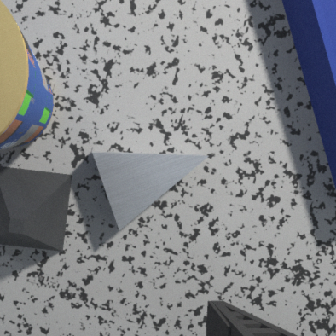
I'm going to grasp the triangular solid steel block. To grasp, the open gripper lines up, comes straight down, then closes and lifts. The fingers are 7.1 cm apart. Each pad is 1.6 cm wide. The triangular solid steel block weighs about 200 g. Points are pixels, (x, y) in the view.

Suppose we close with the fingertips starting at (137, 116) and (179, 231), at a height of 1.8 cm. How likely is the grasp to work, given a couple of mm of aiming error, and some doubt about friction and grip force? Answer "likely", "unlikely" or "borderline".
borderline
